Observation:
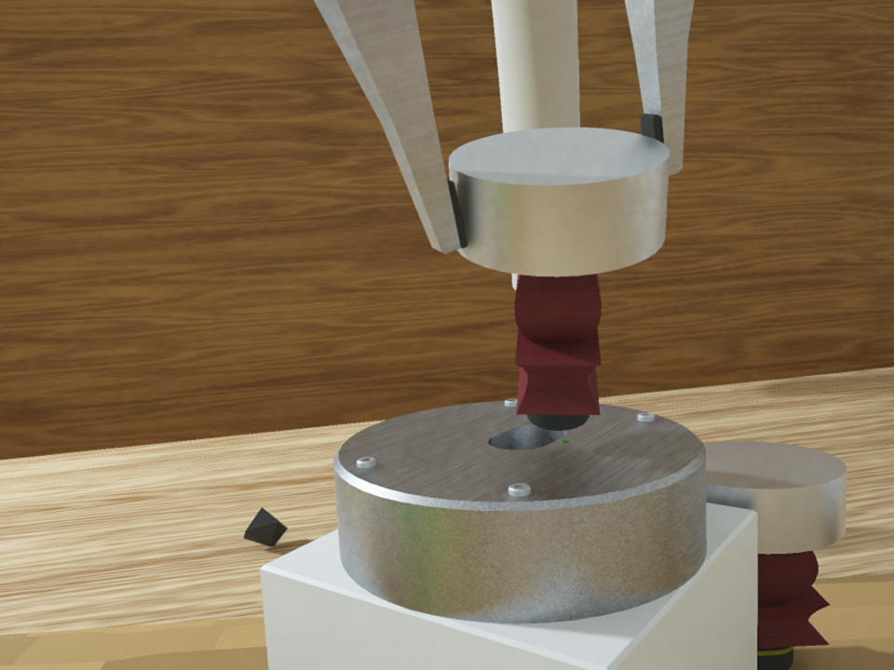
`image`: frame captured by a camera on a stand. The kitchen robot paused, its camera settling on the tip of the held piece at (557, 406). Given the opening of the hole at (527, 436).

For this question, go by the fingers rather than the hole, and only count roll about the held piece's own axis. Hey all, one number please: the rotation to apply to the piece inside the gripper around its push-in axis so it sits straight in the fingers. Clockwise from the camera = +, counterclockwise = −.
-31°
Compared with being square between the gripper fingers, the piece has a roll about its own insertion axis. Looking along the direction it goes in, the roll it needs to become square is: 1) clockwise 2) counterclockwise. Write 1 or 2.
2
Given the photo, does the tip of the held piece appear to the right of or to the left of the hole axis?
Right
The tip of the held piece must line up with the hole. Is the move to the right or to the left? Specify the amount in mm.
9 mm left
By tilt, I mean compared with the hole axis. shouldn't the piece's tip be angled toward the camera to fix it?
yes
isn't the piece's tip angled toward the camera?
no
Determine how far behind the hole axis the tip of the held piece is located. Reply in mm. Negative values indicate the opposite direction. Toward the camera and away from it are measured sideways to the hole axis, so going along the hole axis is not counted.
-5
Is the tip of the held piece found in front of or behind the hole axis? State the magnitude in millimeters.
5 mm in front
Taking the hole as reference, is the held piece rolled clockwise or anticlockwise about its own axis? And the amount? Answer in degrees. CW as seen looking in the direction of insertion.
28° anticlockwise
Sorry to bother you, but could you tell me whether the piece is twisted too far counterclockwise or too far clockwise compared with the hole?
Counterclockwise
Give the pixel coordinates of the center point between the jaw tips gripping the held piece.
(562, 210)
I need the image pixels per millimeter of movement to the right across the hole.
3.5
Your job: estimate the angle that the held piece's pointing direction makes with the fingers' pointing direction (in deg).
9
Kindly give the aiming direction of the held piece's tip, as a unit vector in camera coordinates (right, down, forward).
[0.06, 0.90, 0.42]
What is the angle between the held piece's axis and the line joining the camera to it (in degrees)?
60
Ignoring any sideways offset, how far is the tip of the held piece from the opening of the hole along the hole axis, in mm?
10 mm
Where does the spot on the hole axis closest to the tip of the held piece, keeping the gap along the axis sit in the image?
(526, 403)
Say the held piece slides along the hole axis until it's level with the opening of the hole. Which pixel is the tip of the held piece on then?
(558, 440)
